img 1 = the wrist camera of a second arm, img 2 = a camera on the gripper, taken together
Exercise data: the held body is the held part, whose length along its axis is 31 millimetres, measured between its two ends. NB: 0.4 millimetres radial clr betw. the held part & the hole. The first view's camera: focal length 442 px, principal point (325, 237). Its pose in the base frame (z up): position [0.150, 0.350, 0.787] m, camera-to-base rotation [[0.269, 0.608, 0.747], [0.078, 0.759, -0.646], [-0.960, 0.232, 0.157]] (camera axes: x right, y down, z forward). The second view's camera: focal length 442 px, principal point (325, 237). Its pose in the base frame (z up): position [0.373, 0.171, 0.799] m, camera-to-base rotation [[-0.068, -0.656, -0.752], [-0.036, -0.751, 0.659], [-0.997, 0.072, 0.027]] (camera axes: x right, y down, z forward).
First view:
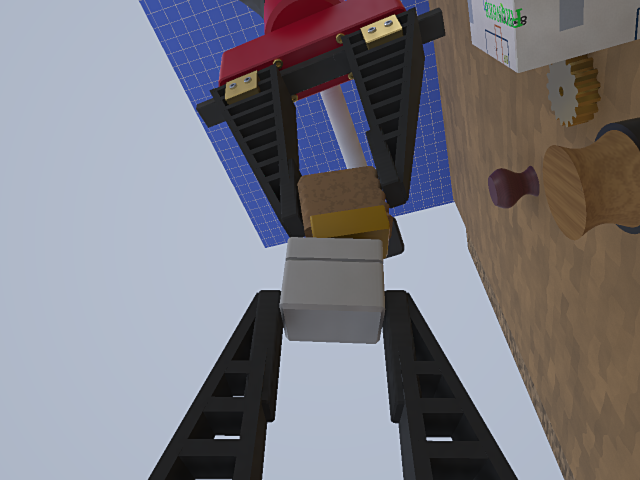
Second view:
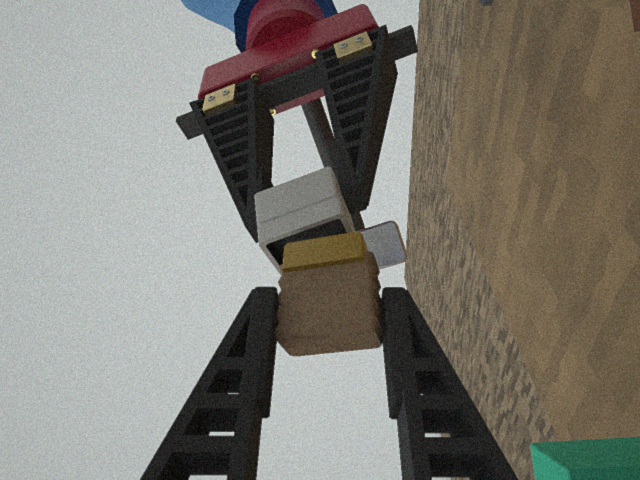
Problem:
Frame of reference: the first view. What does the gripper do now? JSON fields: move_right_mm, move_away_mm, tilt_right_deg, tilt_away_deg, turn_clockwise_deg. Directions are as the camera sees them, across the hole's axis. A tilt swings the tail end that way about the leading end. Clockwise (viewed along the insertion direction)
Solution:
{"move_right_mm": -5.7, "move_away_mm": -0.7, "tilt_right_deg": 11, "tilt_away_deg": 2, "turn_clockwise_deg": -2}
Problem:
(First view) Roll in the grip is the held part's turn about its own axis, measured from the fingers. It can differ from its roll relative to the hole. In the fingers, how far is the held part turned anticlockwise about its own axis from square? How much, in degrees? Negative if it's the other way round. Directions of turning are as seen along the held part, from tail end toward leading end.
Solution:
15.5
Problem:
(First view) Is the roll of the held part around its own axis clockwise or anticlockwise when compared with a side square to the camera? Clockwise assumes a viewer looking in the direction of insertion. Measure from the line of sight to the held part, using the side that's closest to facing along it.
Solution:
anticlockwise
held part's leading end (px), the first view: (352, 249)
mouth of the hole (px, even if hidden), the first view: (334, 259)
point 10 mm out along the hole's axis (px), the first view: (336, 235)
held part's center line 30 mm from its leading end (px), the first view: (337, 184)
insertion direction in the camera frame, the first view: [-0.05, 0.78, -0.62]
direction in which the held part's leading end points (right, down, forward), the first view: [0.14, 0.79, -0.60]
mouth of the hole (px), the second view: (311, 248)
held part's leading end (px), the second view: (329, 252)
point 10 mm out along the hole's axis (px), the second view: (316, 272)
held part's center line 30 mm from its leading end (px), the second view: (329, 341)
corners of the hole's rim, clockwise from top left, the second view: (264, 244), (340, 217), (356, 252), (286, 276)
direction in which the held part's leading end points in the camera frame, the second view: [0.01, -0.80, 0.60]
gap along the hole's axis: 4.8 mm
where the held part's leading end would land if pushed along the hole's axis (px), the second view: (327, 241)
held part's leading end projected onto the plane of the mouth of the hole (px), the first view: (352, 261)
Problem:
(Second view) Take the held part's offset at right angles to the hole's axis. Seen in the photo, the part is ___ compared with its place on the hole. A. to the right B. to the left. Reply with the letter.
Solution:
A
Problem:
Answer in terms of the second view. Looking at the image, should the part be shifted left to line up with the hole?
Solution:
Yes
